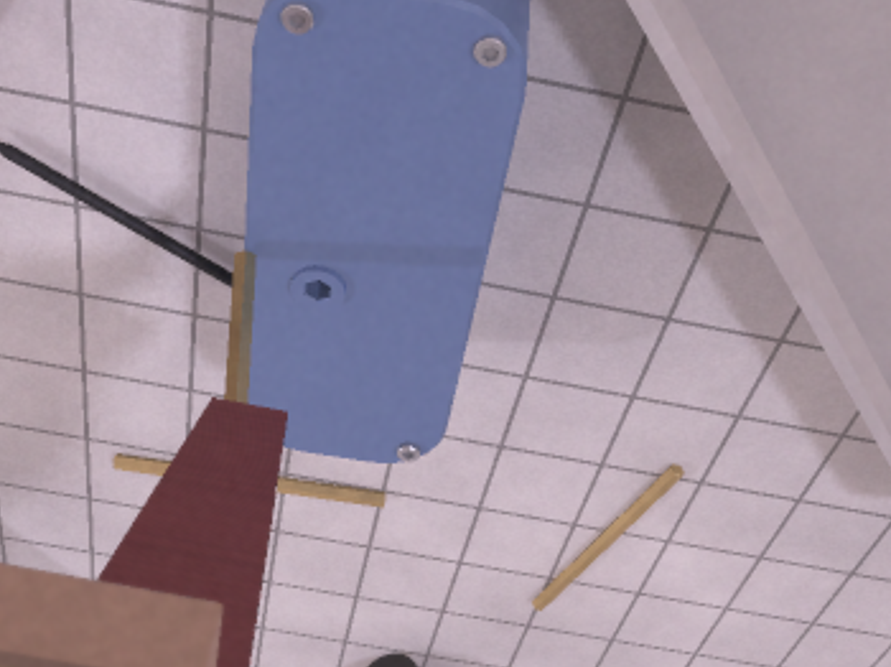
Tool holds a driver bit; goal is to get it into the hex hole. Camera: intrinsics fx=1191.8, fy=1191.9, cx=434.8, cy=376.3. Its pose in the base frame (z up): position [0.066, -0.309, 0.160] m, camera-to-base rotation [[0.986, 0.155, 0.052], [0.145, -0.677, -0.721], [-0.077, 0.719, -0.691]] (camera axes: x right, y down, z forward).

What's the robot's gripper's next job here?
Tilt the driver bit's back end 9° left and 6° to the near side, pivoting on its tip. Move the driver bit 0.011 m right and 0.003 m to the far side. Then slide it straight in.
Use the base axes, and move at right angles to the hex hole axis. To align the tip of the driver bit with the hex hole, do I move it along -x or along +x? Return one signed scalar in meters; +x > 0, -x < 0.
0.011
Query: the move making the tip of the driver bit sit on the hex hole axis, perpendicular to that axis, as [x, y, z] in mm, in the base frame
[10.7, -4.8, 0.0]
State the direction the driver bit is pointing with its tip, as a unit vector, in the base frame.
[-0.14, 0.12, -0.98]
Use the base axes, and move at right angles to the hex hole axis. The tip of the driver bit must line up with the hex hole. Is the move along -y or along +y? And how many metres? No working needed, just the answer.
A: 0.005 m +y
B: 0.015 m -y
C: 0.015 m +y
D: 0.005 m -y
D
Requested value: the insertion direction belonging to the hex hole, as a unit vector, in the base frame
[0.00, 0.00, -1.00]
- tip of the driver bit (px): (245, 257)
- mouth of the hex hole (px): (317, 291)
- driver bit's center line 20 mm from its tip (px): (238, 370)
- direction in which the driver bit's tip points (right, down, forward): [-0.04, -0.81, 0.59]
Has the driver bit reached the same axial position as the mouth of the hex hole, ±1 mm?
yes
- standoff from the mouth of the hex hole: 0.000 m
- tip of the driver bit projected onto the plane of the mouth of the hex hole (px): (246, 255)
